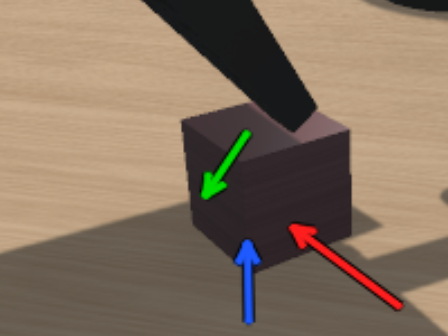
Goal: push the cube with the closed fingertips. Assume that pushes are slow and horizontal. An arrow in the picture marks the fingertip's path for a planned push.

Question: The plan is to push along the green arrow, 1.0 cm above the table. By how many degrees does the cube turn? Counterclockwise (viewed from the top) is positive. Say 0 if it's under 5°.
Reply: 38
